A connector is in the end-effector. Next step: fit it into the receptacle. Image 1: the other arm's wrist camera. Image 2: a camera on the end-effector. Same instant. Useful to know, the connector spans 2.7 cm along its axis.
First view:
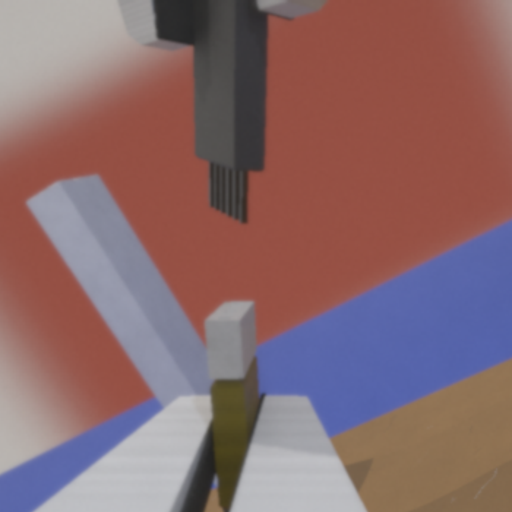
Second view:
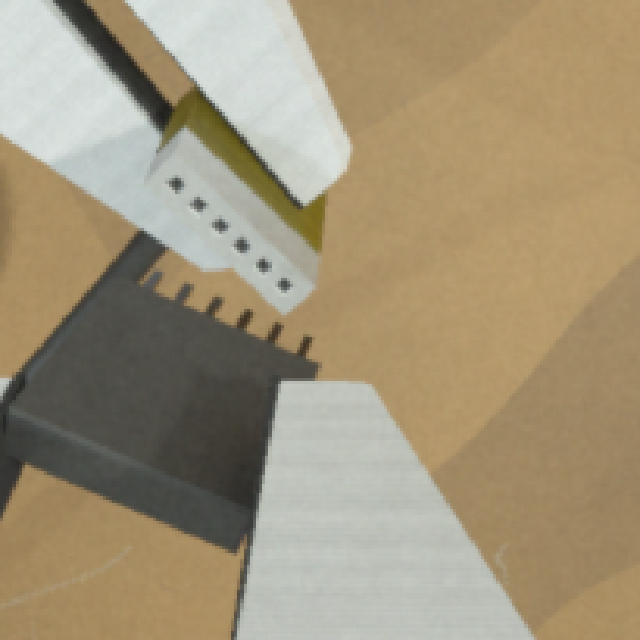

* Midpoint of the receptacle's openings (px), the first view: (231, 310)
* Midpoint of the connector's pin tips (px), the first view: (227, 214)
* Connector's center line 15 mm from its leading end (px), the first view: (227, 78)
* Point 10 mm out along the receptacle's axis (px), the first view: (226, 227)
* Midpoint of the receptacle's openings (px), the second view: (230, 236)
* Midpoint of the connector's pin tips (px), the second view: (233, 307)
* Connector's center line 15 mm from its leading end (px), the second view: (179, 393)
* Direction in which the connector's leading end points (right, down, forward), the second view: [0.15, -0.44, 0.88]
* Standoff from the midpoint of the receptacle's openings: 11.4 mm
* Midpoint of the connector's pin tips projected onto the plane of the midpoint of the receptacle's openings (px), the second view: (246, 250)
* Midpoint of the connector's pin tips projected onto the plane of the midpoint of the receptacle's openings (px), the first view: (233, 308)
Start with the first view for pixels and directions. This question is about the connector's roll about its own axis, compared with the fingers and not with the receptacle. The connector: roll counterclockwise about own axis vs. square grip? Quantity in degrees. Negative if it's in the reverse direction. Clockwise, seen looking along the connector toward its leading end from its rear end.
-22
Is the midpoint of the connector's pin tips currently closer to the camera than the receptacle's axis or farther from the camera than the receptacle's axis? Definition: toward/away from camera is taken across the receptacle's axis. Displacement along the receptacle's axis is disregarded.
Farther
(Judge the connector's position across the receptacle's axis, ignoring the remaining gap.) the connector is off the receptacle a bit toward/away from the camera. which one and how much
away, 1.7 mm
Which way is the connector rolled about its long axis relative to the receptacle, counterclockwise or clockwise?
Counterclockwise
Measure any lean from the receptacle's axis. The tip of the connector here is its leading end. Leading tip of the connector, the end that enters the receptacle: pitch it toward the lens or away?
Toward the lens
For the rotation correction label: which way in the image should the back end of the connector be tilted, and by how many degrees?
Left, 4°
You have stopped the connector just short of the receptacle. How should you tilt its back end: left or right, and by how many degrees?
Left, 4°
